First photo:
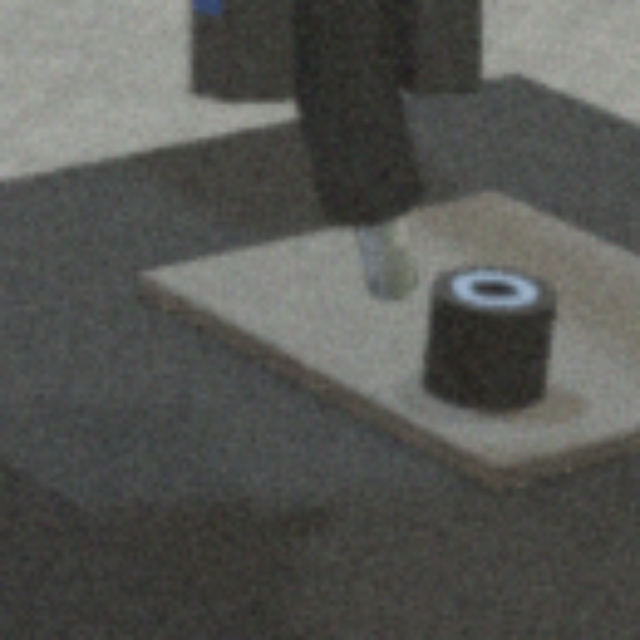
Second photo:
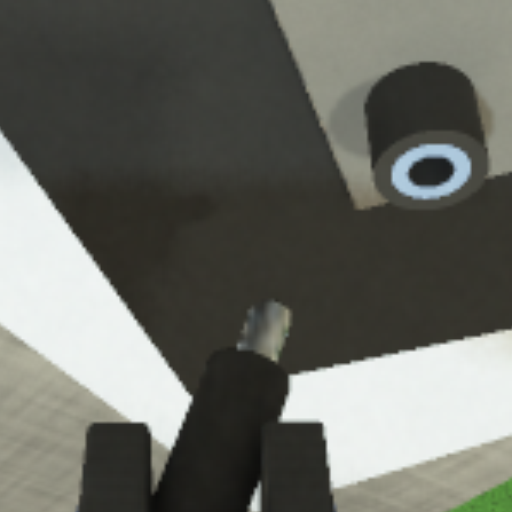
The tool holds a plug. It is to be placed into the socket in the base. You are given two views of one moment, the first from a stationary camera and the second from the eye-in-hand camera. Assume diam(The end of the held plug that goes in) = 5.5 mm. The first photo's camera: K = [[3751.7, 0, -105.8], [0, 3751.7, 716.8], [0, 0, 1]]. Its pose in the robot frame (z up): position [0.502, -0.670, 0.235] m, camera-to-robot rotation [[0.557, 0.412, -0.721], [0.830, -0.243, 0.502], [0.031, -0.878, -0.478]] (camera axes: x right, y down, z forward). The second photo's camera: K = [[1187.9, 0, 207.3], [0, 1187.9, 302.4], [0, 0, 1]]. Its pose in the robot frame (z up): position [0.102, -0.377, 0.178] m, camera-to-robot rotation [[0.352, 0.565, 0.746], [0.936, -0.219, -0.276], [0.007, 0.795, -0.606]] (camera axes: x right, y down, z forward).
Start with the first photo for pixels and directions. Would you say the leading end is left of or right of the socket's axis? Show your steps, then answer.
Leading end at (395, 292), socket at (494, 289)
Gap along the axis ≈ 7.9 mm
Pushed straight in, it lands at (389, 360)
Its miss has a component of 97.4 px left
Scale that way ≈ 9.09 px/mm
Offset = 97.4 / 9.09 = 10.7 mm
Answer: Left
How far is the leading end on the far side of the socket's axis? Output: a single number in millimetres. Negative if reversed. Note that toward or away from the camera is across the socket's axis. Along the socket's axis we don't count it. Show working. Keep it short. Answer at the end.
The first photo: leading end at (395, 292), socket at (494, 289)
The second photo: leading end at (273, 308), socket at (431, 171)
Let g be the gap along the axis, d the offset away from the first photo's camera, and s the offset to the right in the first photo
s ≈ -10.7 mm
In the first photo it looks -1.3 mm out along the axis: 0.93 g + 0.37 d = -1.3
In the second photo it looks 14.0 mm out along the axis: 0.74 g - 0.53 d + 0.41 s = 14.0
Solving: g = 8.0 mm, d = -23.6 mm
Answer: -23.6
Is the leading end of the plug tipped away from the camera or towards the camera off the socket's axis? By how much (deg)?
Away, 8 degrees
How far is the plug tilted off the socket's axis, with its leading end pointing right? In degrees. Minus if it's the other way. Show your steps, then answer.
Leading end at (395, 292)
30 mm back along its center line: (334, 42)
If it were straight, that would be at (423, 22)
The difference has a component of 85.9 px left
At about 9.72 px/mm, that's 85.9 / 9.72 = 8.8 mm
Its tail end leans asin(8.8 / 30) = 17° that way, so its leading end points right
Answer: 17
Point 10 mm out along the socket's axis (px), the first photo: (504, 206)
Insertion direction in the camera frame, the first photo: [-0.03, 0.88, 0.48]
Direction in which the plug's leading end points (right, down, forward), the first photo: [0.28, 0.80, 0.53]
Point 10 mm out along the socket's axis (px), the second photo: (441, 233)
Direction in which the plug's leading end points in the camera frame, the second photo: [0.32, -0.76, 0.57]
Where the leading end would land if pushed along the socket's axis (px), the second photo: (271, 262)
